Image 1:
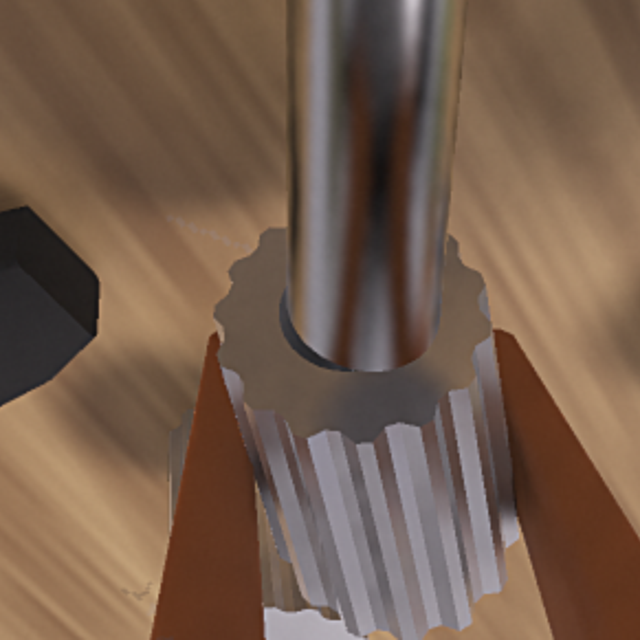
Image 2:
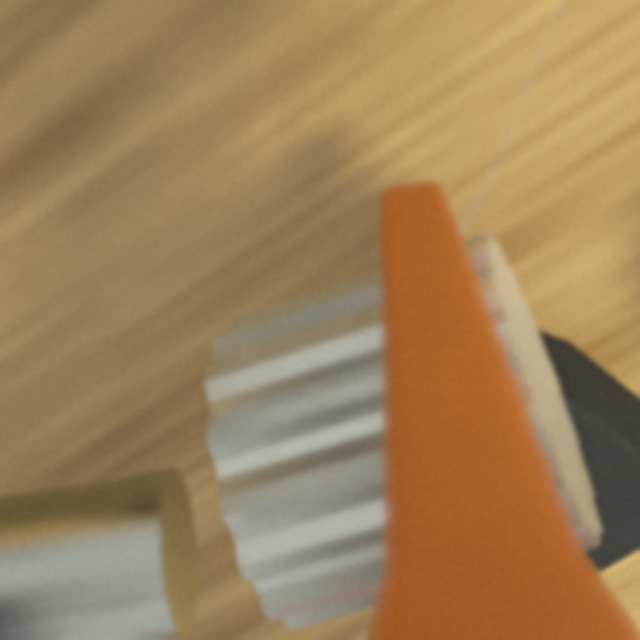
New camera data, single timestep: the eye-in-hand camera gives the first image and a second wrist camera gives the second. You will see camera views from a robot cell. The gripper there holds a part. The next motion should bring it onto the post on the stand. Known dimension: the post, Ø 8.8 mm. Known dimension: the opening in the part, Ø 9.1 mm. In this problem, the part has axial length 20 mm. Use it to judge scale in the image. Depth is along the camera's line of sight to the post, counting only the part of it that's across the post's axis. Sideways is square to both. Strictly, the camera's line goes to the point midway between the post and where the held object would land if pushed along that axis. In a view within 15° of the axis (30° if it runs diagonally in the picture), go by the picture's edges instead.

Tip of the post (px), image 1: x=362, y=303
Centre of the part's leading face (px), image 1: x=347, y=307
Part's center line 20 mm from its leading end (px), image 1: x=390, y=498
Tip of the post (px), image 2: x=179, y=547
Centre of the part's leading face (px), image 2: x=261, y=461
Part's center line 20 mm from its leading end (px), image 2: x=537, y=377
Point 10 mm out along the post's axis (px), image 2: x=328, y=524
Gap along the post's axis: 5.6 mm
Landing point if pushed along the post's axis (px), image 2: x=183, y=474
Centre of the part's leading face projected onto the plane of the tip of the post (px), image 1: x=349, y=242
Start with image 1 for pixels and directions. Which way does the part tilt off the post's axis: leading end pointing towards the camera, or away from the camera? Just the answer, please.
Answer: Towards
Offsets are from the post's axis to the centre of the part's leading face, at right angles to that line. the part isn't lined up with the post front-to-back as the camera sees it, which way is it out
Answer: back, away from the camera
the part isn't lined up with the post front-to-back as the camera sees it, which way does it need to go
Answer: forward, toward the camera
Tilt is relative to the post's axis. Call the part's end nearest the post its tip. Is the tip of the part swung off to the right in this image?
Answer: No.
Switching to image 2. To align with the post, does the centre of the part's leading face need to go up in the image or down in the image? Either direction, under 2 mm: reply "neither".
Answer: Down
